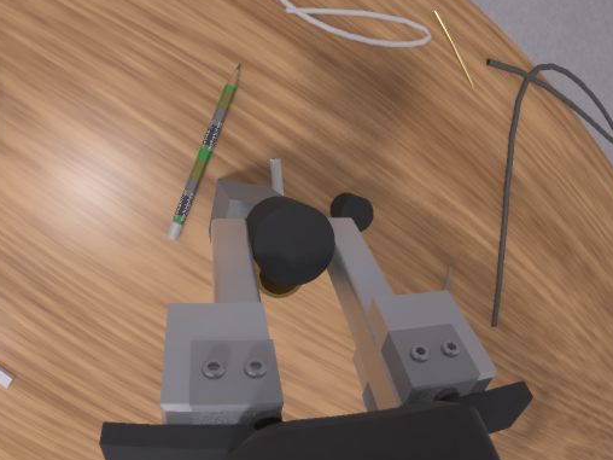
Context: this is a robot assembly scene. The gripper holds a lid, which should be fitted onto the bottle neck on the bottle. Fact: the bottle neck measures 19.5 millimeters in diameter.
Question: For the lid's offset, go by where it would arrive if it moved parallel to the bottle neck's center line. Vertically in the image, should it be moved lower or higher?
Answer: Lower
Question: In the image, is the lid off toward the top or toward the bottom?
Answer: Top
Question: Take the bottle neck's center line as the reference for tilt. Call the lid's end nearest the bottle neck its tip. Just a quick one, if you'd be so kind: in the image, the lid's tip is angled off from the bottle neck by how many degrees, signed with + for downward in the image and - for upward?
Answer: +2°
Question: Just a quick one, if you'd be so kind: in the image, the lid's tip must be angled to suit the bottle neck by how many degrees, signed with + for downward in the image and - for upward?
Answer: -2°
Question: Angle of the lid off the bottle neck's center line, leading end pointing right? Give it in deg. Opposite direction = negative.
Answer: -1
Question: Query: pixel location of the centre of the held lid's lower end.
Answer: [278, 231]
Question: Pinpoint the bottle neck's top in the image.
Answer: [280, 274]
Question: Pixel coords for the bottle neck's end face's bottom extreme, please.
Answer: [279, 298]
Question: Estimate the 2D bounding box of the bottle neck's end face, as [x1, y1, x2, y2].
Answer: [254, 248, 306, 298]
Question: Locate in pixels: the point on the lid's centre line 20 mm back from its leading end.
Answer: [291, 242]
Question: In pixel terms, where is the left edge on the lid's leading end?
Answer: [243, 231]
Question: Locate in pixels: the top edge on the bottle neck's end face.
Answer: [281, 248]
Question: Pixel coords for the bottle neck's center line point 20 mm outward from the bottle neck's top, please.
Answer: [292, 292]
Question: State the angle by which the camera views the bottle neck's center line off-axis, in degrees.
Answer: 21°
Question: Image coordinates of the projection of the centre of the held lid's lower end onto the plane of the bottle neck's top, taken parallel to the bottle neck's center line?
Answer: [276, 229]
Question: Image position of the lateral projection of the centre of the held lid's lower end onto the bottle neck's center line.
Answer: [282, 277]
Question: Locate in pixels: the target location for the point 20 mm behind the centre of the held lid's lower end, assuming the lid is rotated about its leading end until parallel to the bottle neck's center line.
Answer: [290, 244]
